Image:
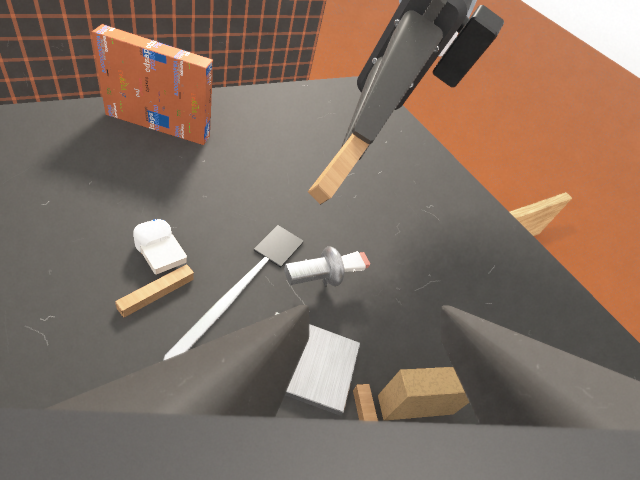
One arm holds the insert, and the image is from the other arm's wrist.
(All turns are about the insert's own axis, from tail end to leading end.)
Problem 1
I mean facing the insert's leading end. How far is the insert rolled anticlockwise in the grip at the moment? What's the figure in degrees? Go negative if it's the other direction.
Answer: -14
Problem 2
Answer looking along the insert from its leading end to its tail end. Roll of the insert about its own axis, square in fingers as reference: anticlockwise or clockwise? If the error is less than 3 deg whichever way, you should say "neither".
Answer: clockwise
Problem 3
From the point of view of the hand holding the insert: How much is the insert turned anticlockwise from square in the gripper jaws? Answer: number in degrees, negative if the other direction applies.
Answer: 14
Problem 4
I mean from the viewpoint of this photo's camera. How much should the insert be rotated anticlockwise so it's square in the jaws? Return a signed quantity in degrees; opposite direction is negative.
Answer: 14
